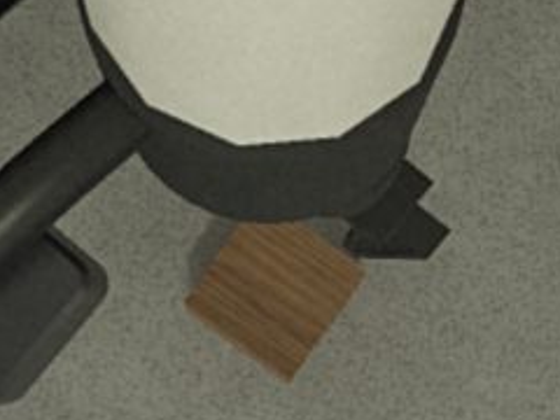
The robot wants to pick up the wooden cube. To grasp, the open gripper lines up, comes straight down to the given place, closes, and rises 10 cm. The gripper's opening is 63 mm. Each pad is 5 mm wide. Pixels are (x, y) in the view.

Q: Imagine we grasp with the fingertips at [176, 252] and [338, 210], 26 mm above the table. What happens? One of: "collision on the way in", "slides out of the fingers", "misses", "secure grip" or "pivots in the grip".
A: slides out of the fingers
